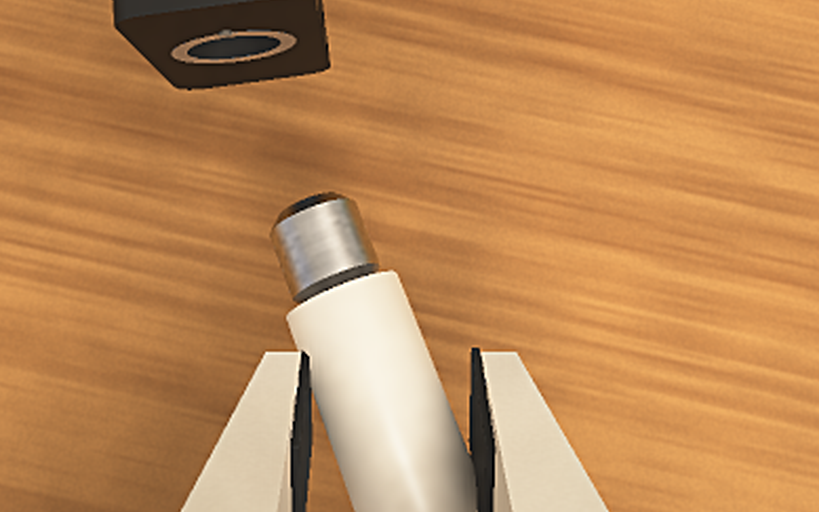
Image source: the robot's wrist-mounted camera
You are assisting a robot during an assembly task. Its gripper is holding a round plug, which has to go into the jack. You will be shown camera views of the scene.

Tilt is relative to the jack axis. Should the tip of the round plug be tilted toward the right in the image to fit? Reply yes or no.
yes
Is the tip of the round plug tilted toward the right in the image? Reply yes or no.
no
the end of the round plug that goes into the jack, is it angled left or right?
left
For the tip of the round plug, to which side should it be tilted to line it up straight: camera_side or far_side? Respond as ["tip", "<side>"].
["tip", "camera_side"]
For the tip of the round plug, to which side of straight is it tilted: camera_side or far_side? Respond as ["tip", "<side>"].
["tip", "far_side"]
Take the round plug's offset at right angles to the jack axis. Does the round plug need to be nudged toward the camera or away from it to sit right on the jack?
Toward it
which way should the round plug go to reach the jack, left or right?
left
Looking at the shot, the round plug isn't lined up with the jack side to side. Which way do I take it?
Left
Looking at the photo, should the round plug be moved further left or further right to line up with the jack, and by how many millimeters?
Further left, 8.2 mm
